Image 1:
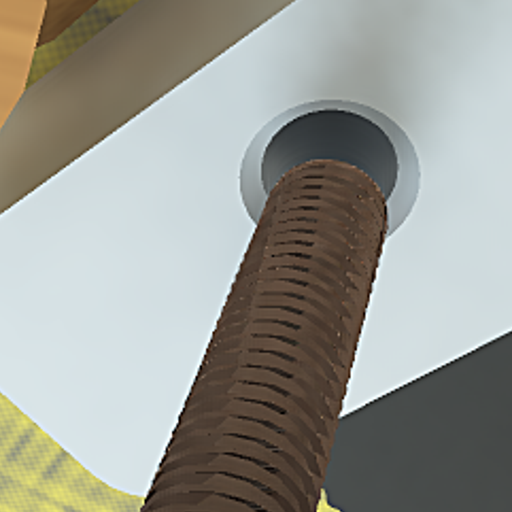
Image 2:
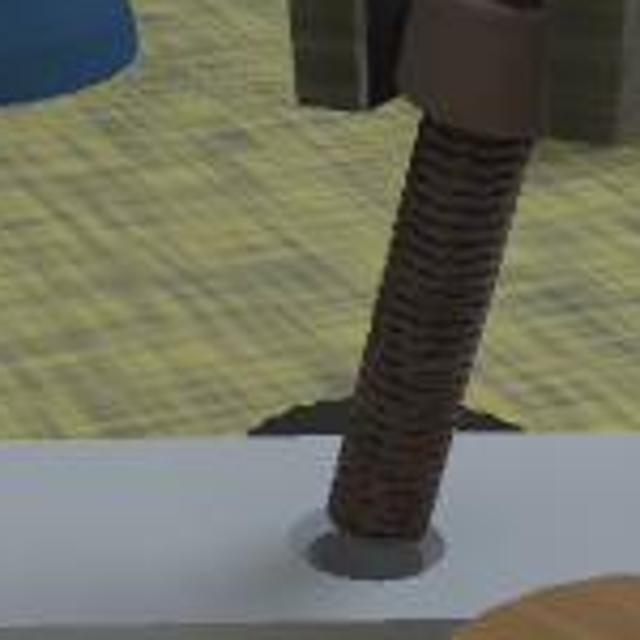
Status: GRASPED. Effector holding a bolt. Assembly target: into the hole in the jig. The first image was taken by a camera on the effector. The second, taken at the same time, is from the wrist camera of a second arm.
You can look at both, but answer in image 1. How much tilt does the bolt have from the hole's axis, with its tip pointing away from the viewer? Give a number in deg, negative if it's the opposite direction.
1
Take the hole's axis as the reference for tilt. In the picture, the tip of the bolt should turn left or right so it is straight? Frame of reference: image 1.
left
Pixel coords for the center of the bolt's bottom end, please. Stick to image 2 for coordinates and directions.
x=376, y=519
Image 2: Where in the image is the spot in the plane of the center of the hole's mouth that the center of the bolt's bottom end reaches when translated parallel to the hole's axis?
x=375, y=534
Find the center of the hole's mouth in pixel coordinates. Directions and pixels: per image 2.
x=366, y=541
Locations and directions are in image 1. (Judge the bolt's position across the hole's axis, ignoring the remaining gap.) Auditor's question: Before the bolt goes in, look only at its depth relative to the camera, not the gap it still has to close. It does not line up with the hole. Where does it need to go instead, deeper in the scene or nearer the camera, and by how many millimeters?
Nearer the camera, 2.1 mm
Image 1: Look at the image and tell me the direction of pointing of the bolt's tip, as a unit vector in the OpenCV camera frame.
[0.27, -0.61, 0.75]
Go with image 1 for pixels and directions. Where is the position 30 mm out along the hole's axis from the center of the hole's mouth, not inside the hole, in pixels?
x=327, y=379
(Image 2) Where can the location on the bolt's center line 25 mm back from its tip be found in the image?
x=426, y=327
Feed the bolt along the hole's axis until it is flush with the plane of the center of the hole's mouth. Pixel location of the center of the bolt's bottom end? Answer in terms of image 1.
x=328, y=200
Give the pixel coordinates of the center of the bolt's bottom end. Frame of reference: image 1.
x=328, y=211
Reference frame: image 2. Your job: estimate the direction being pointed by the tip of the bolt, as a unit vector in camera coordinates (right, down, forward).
[-0.14, 0.82, 0.55]
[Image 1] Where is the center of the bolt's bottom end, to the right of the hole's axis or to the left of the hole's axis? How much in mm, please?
0.0 mm
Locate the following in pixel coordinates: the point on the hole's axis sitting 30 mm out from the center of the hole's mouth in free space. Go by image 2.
x=387, y=294
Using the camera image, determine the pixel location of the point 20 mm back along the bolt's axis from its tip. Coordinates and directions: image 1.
x=289, y=331
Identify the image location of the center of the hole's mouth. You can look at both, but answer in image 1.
x=328, y=182
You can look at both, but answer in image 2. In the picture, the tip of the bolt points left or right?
left
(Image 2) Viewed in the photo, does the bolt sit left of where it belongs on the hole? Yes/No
No
